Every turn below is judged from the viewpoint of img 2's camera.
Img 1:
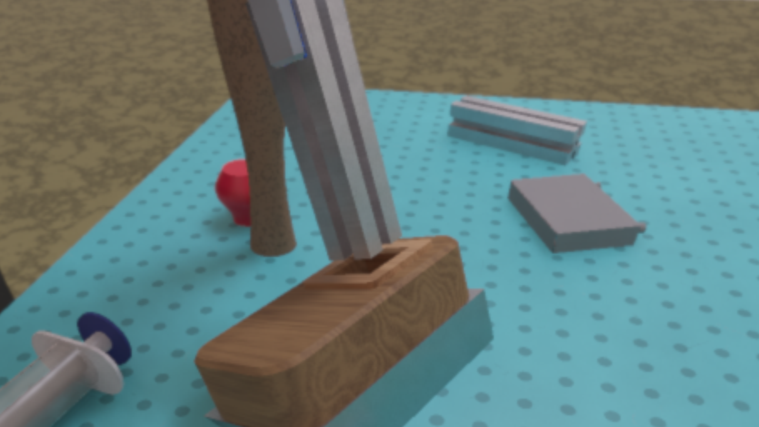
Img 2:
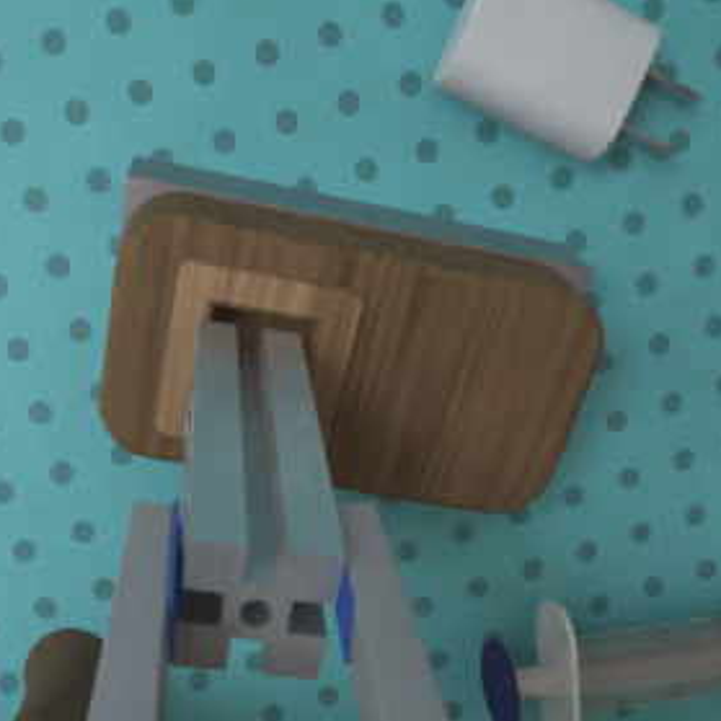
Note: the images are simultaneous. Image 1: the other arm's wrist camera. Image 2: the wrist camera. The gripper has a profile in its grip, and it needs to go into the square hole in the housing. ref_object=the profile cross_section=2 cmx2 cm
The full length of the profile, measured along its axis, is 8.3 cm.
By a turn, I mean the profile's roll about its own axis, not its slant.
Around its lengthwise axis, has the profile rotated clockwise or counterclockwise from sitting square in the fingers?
Clockwise
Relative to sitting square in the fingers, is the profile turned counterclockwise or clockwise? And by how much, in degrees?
Clockwise, 8 degrees
